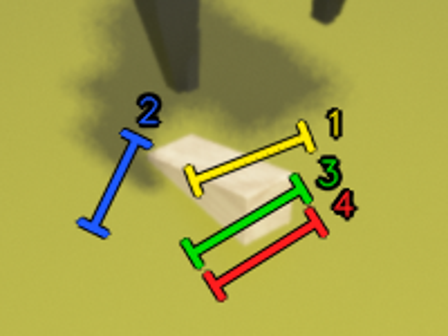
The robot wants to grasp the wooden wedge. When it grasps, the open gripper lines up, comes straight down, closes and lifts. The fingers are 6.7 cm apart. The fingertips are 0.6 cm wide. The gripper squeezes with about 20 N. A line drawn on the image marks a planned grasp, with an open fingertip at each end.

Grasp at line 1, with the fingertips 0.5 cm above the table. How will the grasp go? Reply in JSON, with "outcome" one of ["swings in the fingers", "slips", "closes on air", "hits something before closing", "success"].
{"outcome": "hits something before closing"}
